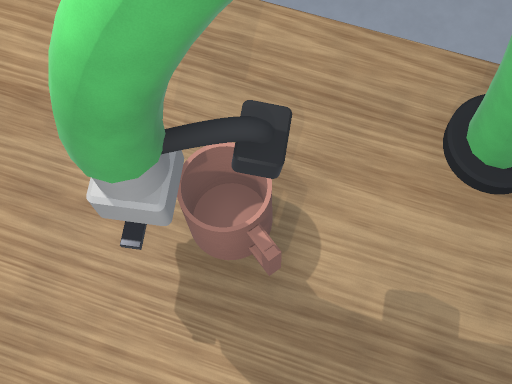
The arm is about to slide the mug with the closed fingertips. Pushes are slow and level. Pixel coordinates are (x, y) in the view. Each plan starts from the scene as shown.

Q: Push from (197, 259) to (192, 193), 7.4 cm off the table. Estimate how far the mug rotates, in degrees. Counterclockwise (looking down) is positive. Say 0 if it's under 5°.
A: -38

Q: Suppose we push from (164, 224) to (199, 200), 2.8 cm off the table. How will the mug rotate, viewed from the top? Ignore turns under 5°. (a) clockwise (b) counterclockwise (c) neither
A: a

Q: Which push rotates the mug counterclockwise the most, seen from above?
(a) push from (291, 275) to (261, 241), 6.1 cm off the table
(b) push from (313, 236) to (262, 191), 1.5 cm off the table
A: (b)
